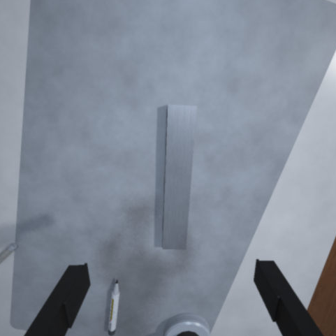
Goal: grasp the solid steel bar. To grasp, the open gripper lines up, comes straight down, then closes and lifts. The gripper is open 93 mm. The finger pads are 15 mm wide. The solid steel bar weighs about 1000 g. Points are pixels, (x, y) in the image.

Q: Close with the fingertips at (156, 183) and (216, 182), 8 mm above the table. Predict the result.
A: It's held firmly, and lifts cleanly.
